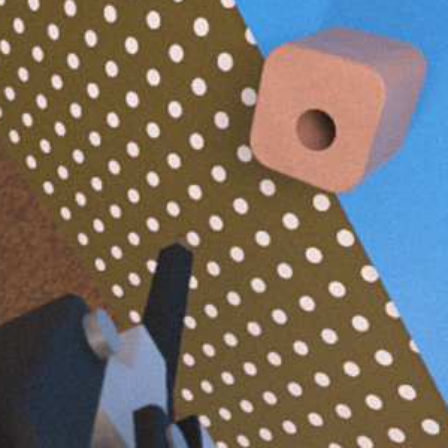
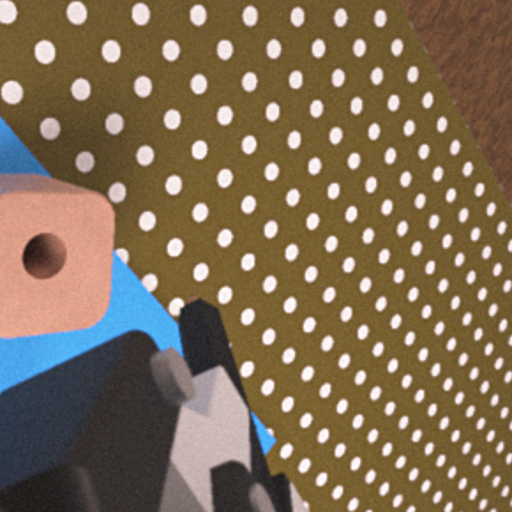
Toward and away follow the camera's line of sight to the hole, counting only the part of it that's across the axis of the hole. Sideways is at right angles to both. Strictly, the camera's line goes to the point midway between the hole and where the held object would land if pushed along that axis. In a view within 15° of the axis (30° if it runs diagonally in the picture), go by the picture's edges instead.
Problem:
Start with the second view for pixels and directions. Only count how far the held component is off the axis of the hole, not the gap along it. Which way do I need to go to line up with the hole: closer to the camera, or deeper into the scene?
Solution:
Deeper into the scene.
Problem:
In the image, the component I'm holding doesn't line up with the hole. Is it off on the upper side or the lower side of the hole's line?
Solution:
upper
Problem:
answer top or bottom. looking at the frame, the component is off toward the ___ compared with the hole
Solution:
top
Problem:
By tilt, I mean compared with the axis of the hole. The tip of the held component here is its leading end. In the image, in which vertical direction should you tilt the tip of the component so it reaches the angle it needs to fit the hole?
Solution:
Down
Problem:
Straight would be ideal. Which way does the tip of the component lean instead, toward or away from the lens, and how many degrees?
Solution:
Away from the lens, 25°
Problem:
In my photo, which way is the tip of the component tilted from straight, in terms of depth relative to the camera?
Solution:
Away from the camera
